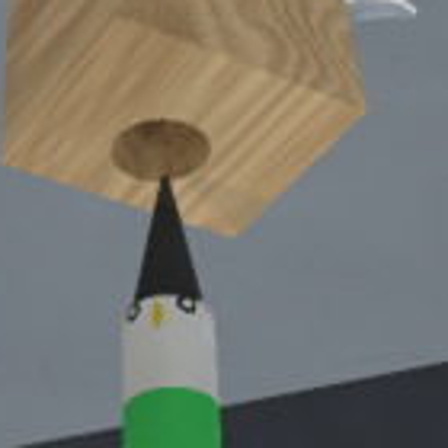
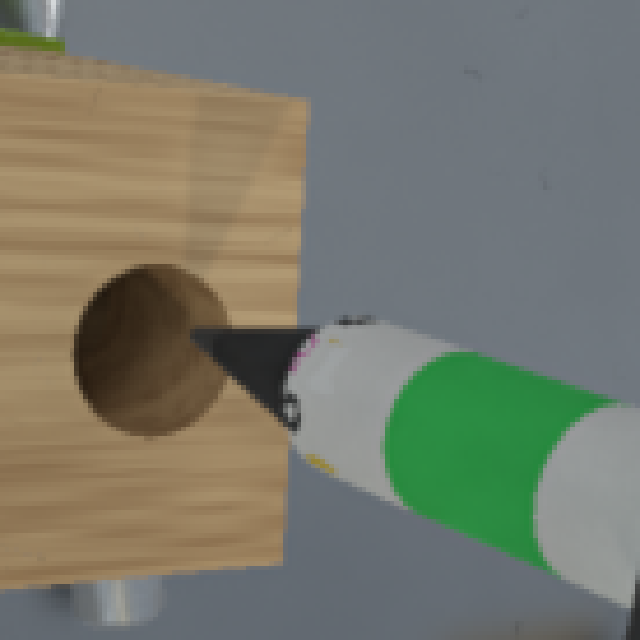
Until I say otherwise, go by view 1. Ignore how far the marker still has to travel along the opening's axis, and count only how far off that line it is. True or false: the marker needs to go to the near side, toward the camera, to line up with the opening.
True
